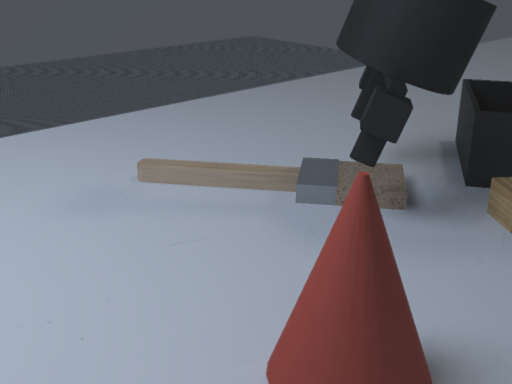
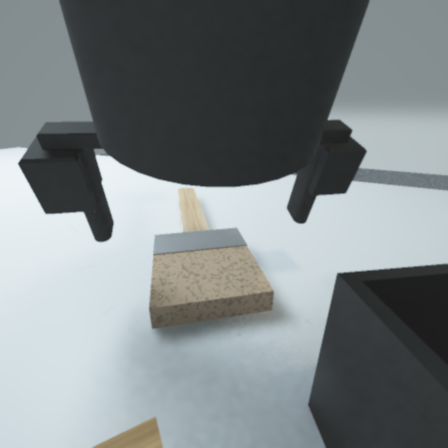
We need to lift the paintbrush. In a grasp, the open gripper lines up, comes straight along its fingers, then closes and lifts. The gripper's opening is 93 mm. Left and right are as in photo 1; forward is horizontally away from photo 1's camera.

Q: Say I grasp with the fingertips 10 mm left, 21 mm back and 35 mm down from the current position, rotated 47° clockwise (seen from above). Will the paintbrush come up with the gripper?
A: No
